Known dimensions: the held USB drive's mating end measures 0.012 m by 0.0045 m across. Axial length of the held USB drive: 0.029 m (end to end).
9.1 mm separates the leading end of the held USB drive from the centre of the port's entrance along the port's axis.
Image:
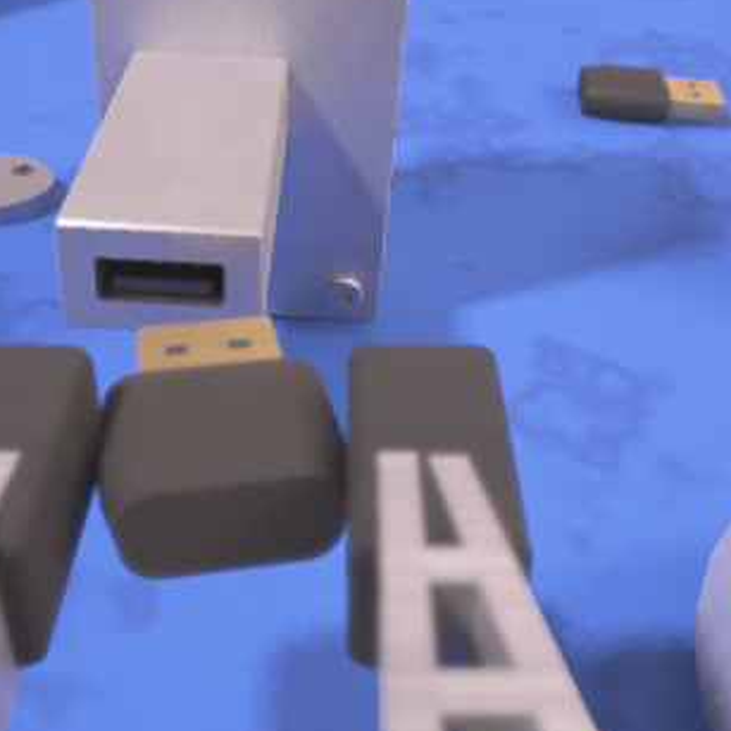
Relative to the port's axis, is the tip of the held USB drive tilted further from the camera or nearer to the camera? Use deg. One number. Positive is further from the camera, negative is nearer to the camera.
14
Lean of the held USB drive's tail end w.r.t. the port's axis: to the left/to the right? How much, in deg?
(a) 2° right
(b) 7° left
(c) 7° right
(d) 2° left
c
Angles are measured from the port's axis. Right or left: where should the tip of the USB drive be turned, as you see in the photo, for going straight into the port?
right
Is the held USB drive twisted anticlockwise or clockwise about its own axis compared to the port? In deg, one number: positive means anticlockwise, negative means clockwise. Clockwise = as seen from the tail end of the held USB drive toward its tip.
4
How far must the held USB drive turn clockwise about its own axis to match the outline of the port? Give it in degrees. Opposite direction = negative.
4
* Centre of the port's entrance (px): (160, 282)
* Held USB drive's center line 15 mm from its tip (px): (217, 423)
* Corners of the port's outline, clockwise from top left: (93, 256), (224, 264), (224, 307), (96, 300)
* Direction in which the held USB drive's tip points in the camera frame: [-0.18, -0.35, 0.92]
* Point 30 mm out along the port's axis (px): (97, 505)
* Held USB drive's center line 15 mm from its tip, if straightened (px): (183, 457)
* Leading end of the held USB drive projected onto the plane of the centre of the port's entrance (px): (216, 287)
